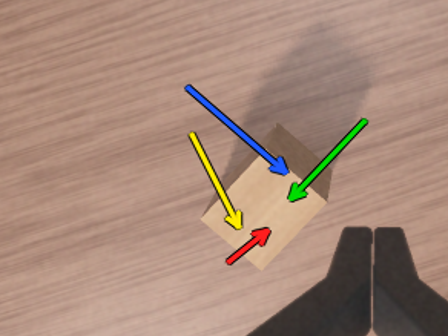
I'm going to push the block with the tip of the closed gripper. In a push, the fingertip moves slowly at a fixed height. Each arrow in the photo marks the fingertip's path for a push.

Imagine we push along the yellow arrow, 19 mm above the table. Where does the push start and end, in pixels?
From (192, 134) to (238, 226)

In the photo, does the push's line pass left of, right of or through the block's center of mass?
Left of it

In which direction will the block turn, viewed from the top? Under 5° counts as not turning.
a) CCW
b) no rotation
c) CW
a
